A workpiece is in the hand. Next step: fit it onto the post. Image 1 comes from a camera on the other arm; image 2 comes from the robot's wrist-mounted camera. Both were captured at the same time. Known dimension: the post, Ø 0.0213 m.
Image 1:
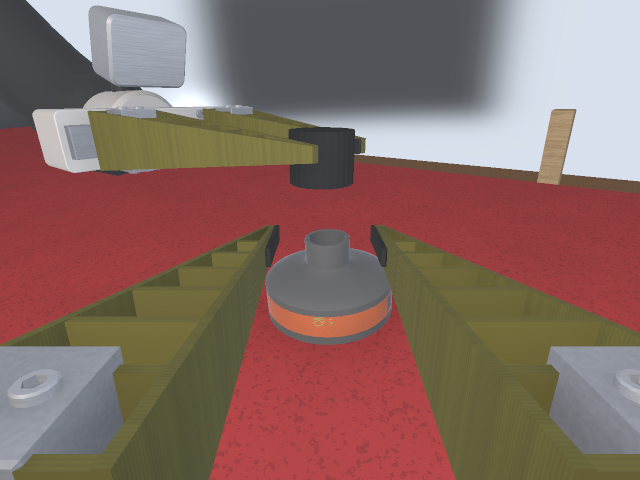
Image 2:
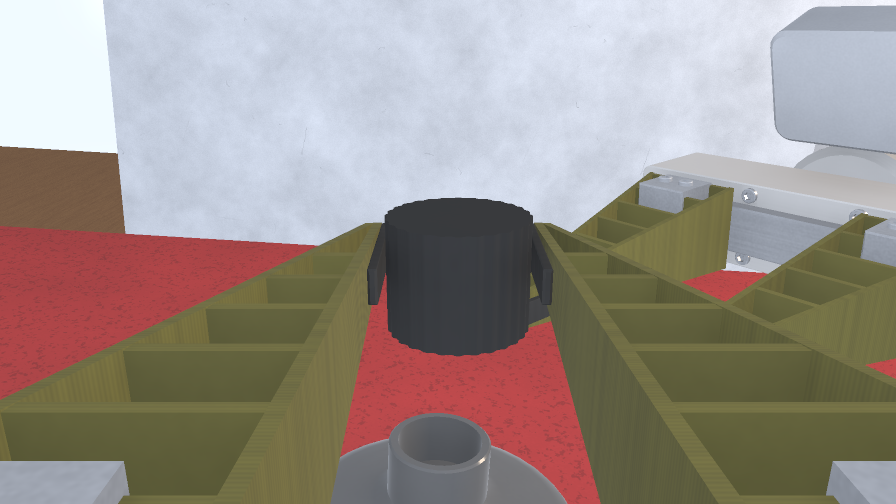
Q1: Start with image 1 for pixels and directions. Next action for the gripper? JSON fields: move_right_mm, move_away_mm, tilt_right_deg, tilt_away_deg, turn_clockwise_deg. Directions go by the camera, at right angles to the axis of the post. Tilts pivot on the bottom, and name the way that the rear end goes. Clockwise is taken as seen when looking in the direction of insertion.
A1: {"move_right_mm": 1.4, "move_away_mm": 1.5, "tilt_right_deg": -2, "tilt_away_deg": -2, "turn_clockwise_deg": 0}
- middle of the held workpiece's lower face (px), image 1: [321, 182]
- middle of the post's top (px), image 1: [327, 237]
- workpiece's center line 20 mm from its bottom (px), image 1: [321, 134]
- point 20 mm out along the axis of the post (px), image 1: [325, 195]
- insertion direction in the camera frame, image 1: [0.04, 0.92, 0.40]
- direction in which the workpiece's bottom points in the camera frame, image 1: [0.00, 0.93, 0.36]
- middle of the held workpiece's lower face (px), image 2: [458, 324]
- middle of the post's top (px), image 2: [440, 439]
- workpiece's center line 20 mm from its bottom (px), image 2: [458, 225]
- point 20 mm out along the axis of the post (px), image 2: [445, 353]
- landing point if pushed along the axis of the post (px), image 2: [450, 440]
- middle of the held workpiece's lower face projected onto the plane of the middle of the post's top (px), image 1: [324, 238]
